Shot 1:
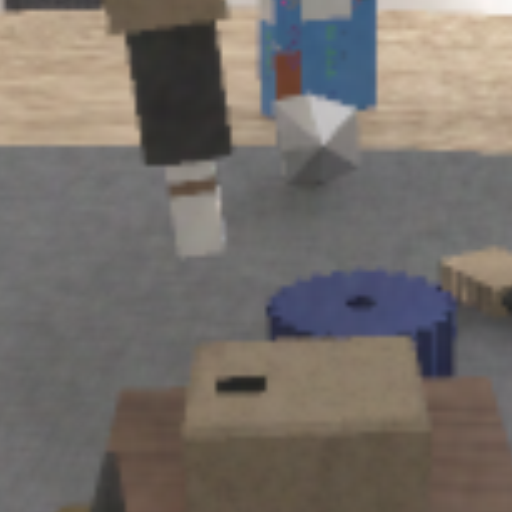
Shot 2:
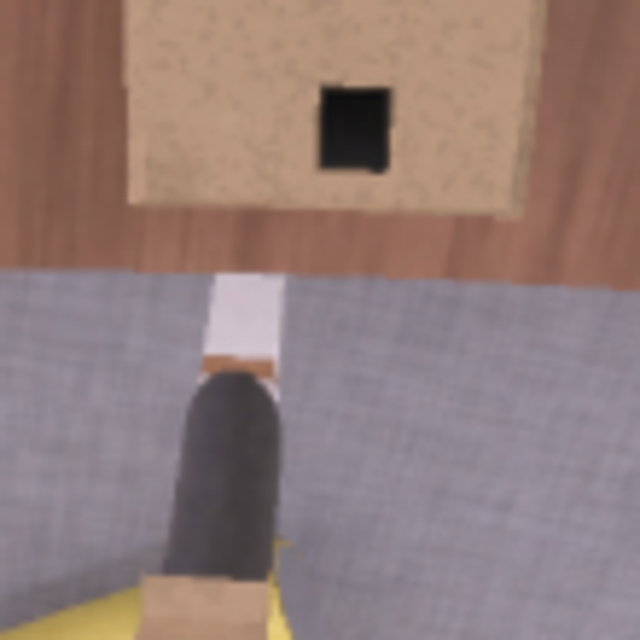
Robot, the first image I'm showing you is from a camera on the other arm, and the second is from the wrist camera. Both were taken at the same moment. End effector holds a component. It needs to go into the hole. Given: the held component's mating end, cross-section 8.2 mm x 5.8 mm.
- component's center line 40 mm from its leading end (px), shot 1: (171, 37)
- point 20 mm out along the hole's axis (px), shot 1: (235, 284)
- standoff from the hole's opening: 23.2 mm
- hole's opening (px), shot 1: (240, 385)
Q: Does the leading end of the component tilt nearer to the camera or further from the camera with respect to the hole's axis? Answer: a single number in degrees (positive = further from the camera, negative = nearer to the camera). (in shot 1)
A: -4
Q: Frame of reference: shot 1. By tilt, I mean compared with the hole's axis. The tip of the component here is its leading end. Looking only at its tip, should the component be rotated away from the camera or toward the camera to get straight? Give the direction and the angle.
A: Away from the camera, 4°
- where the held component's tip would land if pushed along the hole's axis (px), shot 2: (252, 183)
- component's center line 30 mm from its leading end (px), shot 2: (219, 556)
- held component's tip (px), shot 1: (202, 250)
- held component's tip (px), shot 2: (248, 309)
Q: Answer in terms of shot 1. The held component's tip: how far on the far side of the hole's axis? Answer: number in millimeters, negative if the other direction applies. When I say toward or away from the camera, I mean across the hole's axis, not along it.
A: 9.9
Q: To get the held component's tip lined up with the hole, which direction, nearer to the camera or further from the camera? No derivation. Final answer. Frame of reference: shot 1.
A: nearer
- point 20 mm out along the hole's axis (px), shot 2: (361, 232)
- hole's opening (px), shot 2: (354, 129)
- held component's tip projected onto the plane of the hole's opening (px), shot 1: (209, 364)
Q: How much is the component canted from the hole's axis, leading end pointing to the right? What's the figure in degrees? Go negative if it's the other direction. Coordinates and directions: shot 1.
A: 5
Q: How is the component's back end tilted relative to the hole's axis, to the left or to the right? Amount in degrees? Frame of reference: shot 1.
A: left, 5°
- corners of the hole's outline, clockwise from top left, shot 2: (319, 84), (394, 87), (388, 173), (315, 171)
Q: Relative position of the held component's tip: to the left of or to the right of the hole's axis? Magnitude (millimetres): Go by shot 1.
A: left, 5.7 mm
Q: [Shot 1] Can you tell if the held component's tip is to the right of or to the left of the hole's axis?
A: left
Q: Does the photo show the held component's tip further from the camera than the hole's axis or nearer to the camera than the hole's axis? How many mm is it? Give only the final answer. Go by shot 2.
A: further, 5.7 mm
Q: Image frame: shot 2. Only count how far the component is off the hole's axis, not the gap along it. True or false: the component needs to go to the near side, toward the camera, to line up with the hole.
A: True
